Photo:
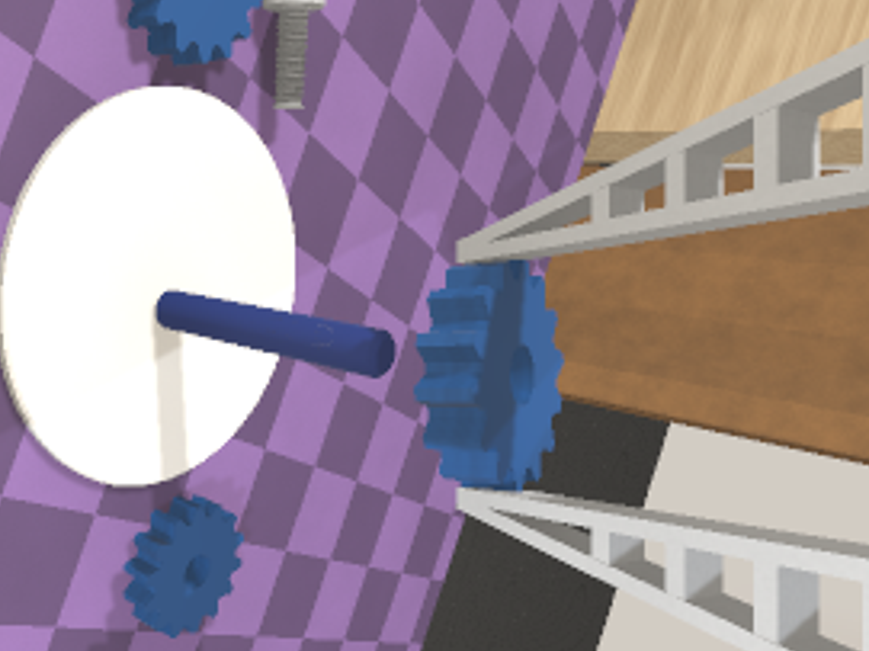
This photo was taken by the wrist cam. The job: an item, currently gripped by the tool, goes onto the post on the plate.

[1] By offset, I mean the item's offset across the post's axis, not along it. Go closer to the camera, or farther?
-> Farther.
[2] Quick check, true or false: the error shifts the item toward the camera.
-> True
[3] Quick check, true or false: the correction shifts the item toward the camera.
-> False
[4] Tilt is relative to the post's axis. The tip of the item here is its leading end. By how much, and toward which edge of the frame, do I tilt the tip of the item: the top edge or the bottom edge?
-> 12° toward the top edge
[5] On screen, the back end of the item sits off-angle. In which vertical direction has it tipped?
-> Up
